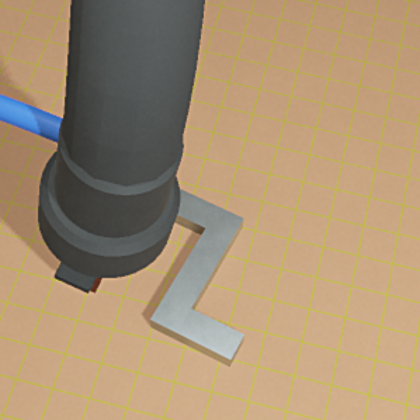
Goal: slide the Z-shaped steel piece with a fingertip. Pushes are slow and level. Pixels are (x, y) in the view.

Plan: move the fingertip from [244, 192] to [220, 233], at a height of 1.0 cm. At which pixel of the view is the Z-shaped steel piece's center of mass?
[198, 271]

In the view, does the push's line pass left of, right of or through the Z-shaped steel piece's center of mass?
Through it

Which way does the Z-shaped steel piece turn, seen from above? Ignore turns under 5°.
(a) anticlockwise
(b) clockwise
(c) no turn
c
